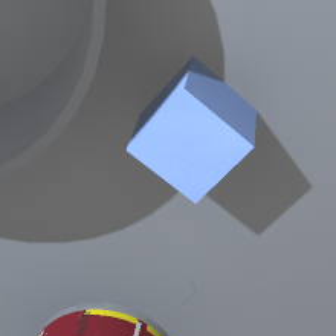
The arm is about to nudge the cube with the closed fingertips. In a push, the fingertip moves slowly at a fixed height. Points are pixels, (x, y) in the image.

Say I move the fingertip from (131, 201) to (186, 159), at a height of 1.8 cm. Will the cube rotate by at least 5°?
Yes.
